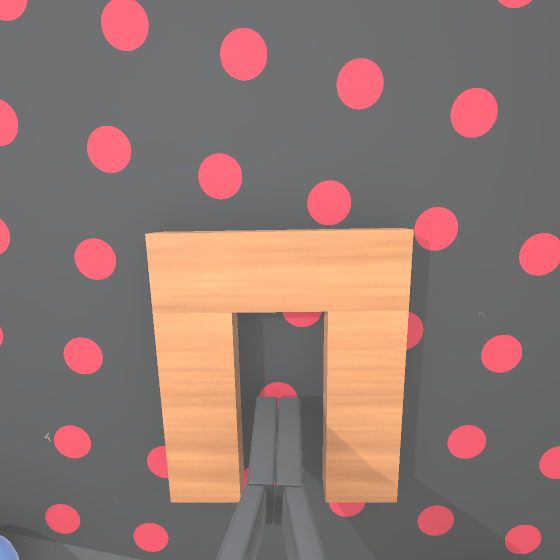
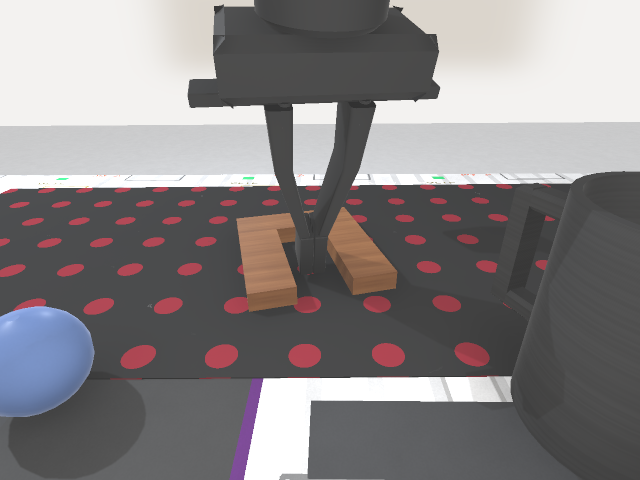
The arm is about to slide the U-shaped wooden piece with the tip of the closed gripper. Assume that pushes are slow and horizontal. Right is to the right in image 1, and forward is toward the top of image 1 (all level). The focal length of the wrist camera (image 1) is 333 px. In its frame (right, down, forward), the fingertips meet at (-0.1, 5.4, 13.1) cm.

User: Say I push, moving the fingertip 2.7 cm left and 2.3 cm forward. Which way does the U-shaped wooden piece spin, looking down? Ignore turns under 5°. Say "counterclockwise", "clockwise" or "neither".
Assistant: clockwise

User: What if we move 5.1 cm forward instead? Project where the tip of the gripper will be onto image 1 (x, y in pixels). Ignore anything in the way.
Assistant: (277, 289)

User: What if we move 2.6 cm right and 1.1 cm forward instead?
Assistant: (344, 393)

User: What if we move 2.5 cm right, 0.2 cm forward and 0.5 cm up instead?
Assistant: (343, 420)

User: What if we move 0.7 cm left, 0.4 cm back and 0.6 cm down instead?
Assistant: (262, 417)
